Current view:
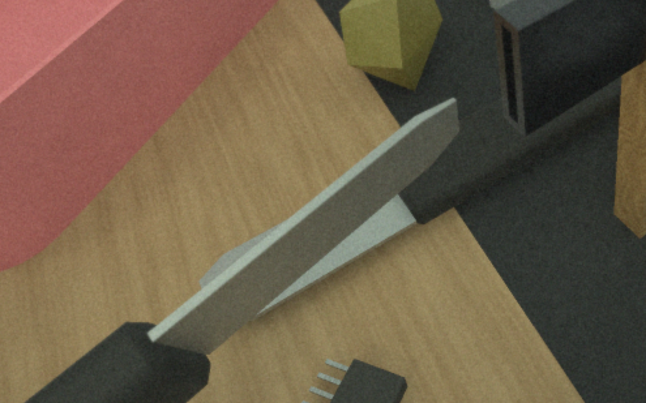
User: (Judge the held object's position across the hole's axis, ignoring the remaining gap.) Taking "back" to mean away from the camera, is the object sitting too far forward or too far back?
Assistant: too far back

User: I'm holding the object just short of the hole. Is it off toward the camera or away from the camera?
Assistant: It's off away from the camera.

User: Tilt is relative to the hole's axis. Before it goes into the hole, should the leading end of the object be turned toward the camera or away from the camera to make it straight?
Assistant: away

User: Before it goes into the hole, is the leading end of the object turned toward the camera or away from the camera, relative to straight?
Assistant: toward

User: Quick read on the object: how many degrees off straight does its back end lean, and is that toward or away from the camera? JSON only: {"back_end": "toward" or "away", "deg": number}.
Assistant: {"back_end": "away", "deg": 5}

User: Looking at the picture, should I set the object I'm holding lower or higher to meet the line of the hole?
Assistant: higher

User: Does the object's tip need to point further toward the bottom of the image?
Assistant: Yes

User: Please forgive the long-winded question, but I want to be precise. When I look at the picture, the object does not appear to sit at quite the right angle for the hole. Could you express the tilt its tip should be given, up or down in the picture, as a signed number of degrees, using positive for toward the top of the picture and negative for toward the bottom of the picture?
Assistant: -9°

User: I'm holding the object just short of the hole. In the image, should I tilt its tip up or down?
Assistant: Down
